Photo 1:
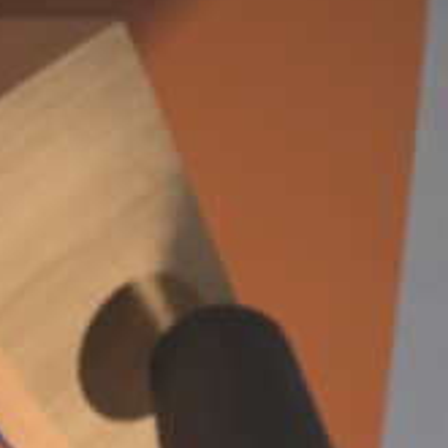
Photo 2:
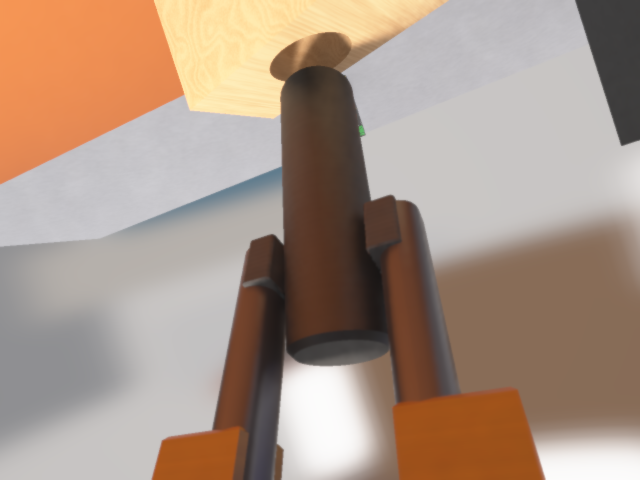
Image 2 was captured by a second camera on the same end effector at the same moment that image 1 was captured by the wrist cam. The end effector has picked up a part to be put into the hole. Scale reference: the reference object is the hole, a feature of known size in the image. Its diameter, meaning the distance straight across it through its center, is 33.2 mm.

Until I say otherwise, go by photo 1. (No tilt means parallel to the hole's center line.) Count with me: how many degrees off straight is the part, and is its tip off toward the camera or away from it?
24 degrees, away from the camera.
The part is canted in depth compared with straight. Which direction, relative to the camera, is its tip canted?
Away from the camera
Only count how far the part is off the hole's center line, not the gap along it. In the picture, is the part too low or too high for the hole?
It's too high in the picture.
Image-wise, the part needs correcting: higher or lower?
Lower
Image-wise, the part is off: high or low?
High
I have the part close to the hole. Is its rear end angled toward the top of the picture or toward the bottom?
Bottom
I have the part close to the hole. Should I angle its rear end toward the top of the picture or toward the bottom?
Top
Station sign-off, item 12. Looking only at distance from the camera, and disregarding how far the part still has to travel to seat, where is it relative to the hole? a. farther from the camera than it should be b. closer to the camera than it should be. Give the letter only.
a
